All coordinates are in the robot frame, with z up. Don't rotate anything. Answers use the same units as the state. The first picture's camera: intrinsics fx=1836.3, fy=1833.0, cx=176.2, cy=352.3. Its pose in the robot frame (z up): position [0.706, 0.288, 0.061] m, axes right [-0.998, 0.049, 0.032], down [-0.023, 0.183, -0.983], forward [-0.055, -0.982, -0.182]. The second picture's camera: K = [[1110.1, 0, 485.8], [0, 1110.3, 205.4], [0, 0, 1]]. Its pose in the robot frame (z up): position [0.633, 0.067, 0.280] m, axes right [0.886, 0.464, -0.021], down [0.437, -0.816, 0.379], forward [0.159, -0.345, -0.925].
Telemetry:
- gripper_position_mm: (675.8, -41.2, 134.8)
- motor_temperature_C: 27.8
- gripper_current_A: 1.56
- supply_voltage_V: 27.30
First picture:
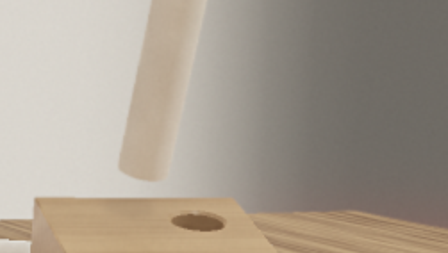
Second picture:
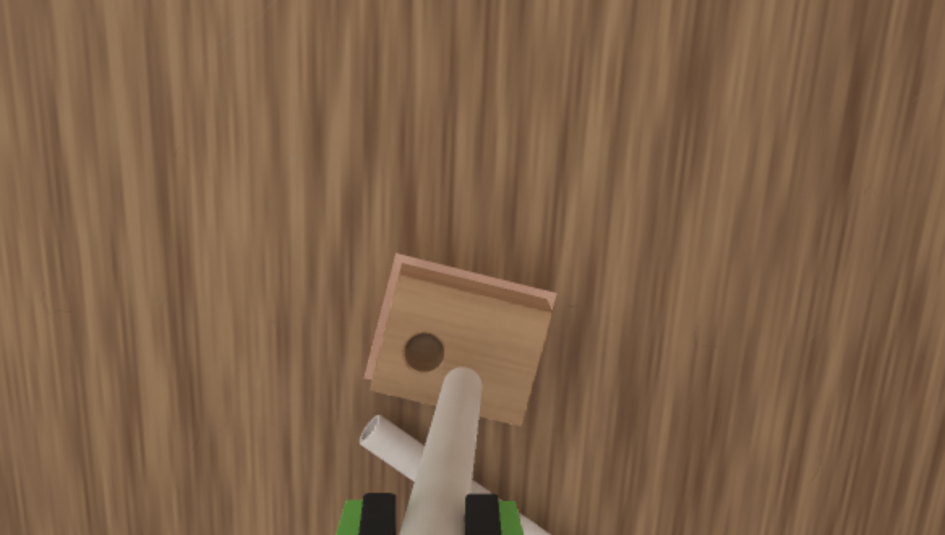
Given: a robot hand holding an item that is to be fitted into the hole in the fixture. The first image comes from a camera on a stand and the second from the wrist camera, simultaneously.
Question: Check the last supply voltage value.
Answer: 27.30 V

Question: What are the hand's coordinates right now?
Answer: (675.8, -41.2, 134.8)

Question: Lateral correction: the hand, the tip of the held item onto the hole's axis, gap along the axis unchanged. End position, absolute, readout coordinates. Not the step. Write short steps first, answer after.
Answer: Now at (675.8, -41.2, 134.8)
Move by (-11.7, 0.9, -0.9)
x: 675.8 - 11.7 = 664.1
y: -41.2 + 0.9 = -40.3
z: 134.8 - 0.9 = 133.9
Final answer: (664.1, -40.3, 133.9)
